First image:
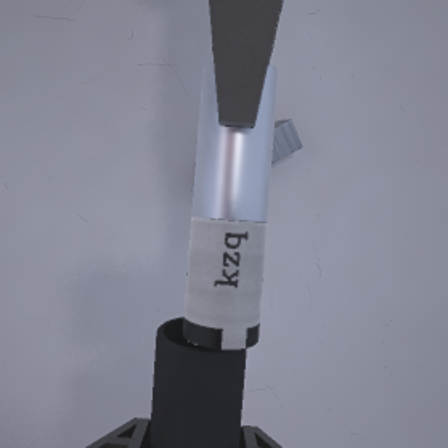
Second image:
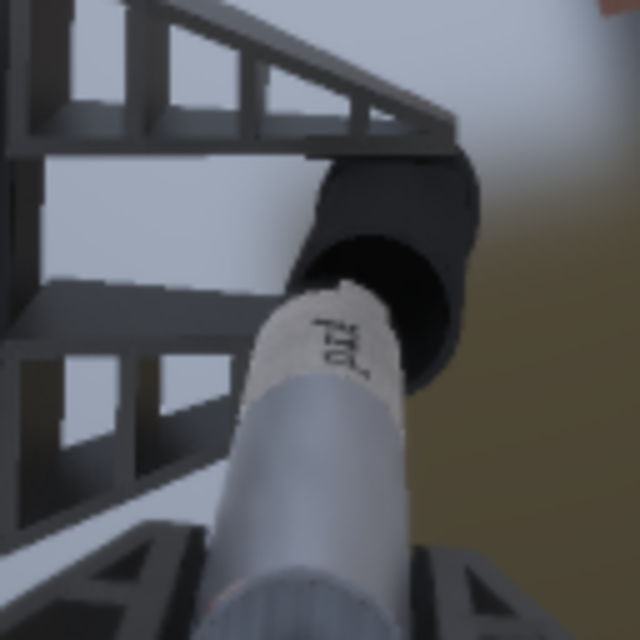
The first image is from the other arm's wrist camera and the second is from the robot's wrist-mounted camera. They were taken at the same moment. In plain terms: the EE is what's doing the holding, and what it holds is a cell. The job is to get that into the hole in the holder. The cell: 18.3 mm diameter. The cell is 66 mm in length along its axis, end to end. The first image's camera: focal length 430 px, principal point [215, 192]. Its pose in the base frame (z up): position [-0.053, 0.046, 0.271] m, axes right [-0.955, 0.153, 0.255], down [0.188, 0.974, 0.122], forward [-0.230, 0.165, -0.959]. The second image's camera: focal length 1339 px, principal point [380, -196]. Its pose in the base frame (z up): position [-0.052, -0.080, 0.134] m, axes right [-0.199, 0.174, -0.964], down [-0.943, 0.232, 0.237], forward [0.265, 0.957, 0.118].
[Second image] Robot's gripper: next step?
Swing the cell's rear end 5° left, pivoting on its tip. Shift the cell 4.0 mm right and 5.7 mm towards the camera. Then slide it straight in.
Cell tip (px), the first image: [220, 337]
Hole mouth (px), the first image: [202, 332]
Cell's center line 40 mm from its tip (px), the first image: [232, 172]
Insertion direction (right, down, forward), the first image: [-0.07, 0.99, 0.07]
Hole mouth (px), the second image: [371, 312]
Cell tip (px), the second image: [328, 349]
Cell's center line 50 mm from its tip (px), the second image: [307, 575]
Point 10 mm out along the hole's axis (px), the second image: [363, 343]
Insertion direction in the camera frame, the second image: [0.09, 0.01, 1.00]
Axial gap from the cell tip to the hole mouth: 1.1 mm
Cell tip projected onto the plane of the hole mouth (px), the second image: [329, 345]
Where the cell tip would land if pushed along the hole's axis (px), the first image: [220, 342]
